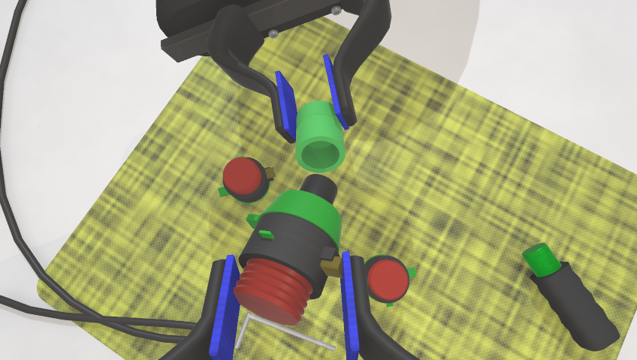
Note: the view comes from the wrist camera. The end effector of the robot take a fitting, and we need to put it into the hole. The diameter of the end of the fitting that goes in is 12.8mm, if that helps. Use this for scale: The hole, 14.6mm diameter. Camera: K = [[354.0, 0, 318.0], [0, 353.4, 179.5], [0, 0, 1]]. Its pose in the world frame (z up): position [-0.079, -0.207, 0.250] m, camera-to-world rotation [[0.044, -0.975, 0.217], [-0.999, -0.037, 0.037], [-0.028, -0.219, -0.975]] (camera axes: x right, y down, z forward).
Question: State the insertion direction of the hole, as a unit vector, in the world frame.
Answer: [0.86, 0.08, -0.51]
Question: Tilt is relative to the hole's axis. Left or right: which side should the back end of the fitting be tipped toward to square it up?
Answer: Right
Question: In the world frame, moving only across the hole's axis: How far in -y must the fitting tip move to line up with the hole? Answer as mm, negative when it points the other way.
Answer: 0
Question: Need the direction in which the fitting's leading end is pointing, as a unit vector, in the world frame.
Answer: [0.86, -0.30, -0.41]
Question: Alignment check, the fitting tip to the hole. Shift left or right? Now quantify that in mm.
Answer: 0 mm
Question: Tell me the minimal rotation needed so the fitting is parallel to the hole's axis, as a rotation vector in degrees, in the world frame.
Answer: [11, 5, 19]
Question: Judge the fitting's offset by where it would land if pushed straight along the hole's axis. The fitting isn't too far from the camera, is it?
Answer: Yes, it is.
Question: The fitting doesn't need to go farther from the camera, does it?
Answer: No, it doesn't.
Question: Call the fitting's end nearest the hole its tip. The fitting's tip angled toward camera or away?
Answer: toward
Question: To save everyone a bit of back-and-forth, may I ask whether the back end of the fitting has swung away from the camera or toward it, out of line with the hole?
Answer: Away
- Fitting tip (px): [321, 185]
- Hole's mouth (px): [320, 155]
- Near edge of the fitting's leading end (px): [320, 174]
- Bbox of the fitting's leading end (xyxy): [305, 173, 337, 196]
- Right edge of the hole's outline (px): [339, 154]
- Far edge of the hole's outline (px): [321, 168]
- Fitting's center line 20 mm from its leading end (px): [300, 231]
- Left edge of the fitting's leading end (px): [305, 181]
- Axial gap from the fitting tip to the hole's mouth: 14 mm
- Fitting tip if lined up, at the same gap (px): [321, 181]
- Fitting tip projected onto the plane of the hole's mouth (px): [320, 159]
